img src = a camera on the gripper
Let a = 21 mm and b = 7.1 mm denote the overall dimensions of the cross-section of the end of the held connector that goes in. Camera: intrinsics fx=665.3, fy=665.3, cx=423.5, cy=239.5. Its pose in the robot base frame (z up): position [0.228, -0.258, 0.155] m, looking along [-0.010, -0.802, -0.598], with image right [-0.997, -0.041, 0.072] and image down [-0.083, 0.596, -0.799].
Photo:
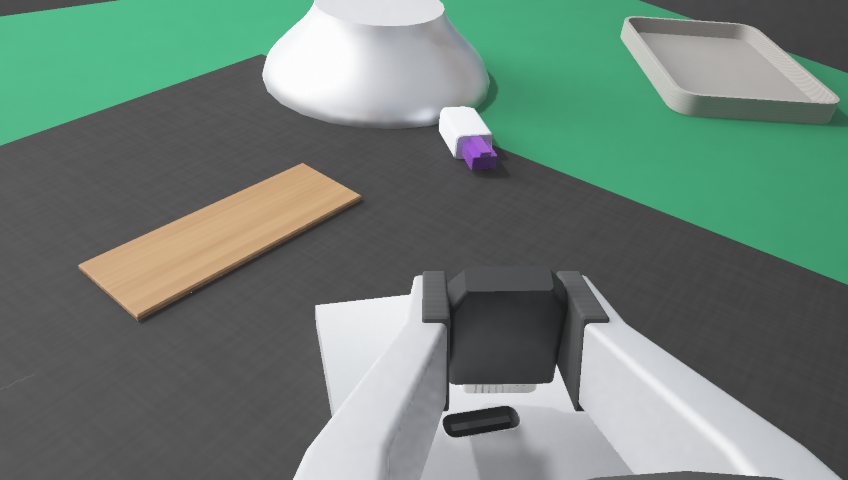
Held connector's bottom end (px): (497, 382)
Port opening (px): (481, 421)
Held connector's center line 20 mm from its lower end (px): (502, 337)
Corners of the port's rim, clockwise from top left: (439, 416), (513, 404), (523, 426), (447, 439)
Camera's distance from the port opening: 18.9 cm
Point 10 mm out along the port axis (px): (486, 397)
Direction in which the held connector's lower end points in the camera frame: [0.02, 0.71, 0.70]
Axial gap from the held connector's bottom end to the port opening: 9 mm
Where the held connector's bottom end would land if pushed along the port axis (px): (493, 405)
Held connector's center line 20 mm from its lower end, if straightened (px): (508, 329)
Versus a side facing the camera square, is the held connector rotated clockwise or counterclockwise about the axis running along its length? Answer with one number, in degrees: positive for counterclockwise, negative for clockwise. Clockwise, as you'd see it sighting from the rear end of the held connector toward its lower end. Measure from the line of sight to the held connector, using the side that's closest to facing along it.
+9
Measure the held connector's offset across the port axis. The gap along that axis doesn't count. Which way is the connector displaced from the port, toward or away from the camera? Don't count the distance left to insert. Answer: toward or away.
away
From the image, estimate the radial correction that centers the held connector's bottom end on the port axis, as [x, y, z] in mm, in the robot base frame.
[3.5, 5.9, 0.0]
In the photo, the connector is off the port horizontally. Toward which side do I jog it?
The left side
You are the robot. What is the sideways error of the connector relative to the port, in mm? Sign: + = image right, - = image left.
+2 mm
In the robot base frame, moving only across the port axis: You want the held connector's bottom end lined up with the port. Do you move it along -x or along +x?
+x
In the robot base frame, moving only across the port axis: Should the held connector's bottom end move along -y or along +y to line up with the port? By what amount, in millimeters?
6 mm +y
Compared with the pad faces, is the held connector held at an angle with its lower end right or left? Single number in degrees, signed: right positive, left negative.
+1
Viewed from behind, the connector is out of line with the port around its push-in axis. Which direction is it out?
Clockwise
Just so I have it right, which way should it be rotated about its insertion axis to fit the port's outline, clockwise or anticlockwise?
Anticlockwise
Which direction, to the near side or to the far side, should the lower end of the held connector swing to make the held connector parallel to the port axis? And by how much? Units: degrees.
9 deg to the near side
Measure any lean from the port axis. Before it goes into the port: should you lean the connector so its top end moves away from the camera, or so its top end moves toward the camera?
away
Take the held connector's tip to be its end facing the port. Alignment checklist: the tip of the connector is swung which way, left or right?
right
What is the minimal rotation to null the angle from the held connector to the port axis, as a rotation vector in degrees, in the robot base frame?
[8, -5, 0]
